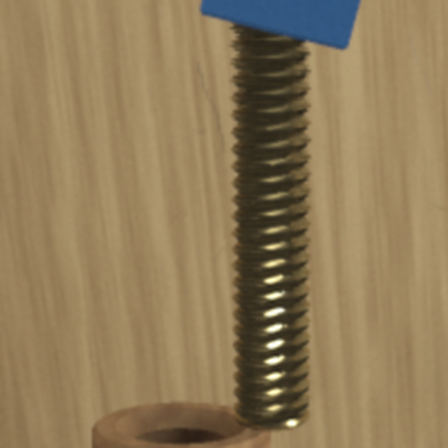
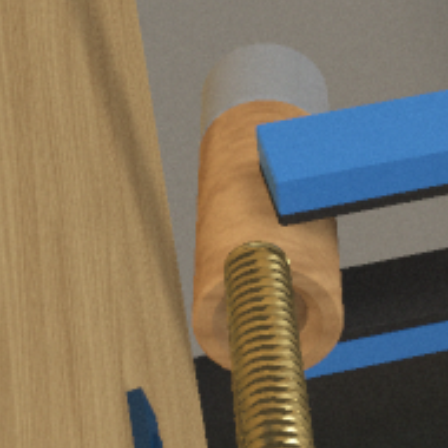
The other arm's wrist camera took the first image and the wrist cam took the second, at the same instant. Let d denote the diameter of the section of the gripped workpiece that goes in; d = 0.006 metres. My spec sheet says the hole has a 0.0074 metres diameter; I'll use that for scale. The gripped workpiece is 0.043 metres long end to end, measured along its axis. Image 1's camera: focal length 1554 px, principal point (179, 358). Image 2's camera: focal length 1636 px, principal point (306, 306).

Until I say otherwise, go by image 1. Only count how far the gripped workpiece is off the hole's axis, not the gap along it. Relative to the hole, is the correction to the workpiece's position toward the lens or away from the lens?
Toward the lens
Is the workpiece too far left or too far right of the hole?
right
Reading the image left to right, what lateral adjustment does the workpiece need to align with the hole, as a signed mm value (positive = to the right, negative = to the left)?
-7 mm
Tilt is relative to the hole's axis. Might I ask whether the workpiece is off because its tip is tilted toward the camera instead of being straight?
No
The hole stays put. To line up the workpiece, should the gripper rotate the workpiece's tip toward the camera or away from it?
Rotate the tip 3.5° toward the camera.
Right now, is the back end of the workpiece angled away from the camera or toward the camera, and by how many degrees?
Toward the camera, 3.5 degrees
